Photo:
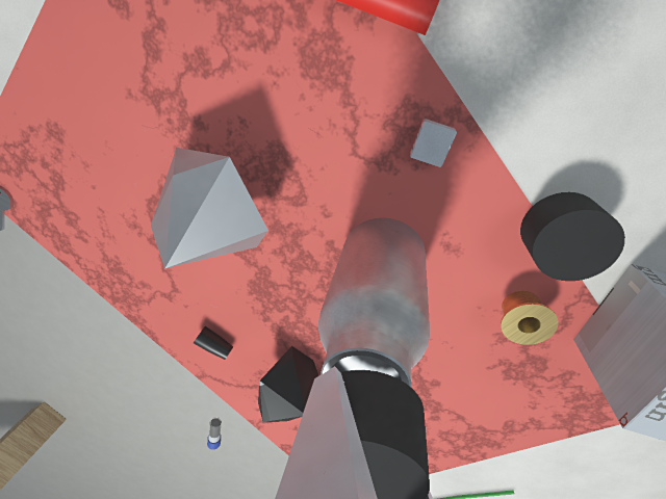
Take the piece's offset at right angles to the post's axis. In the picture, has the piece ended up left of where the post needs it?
No
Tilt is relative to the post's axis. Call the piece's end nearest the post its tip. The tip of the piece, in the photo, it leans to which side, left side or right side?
left
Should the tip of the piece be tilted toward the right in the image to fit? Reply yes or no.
yes
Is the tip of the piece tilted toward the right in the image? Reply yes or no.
no
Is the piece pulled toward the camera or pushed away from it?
pulled
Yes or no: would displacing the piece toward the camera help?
No
